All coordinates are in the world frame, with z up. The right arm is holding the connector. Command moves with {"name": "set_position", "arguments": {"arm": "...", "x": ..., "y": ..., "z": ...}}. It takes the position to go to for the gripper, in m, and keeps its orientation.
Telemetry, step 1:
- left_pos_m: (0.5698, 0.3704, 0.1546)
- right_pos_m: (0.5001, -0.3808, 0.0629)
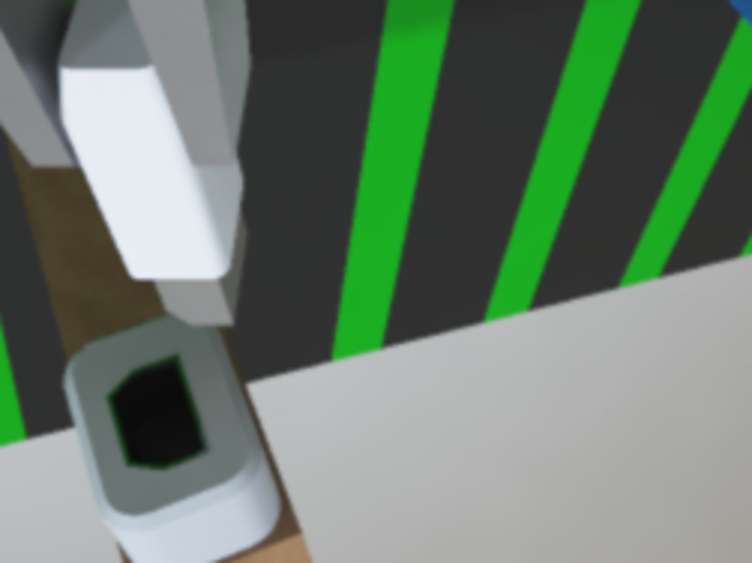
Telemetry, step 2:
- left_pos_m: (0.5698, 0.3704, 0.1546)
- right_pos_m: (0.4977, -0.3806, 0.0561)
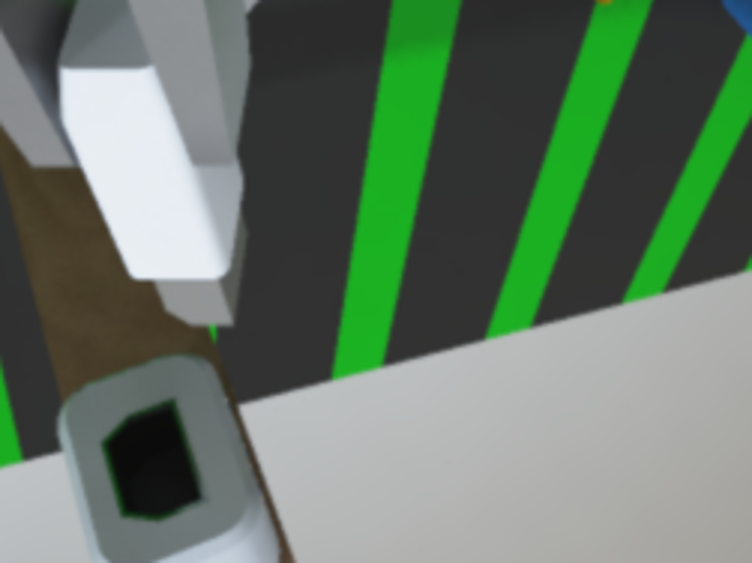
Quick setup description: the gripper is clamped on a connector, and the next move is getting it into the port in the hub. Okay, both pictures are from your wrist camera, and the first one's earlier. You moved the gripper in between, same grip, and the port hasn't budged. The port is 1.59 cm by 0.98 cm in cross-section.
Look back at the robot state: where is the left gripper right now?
(0.5698, 0.3704, 0.1546)
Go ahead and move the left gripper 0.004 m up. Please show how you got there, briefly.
Now at (0.5698, 0.3704, 0.1546)
Move by (0.0000, 0.0000, 0.0040)
x: 0.5698 + 0.0000 = 0.5698
y: 0.3704 + 0.0000 = 0.3704
z: 0.1546 + 0.0040 = 0.1586
Final answer: {"name": "set_position", "arguments": {"arm": "left", "x": 0.5698, "y": 0.3704, "z": 0.1586}}
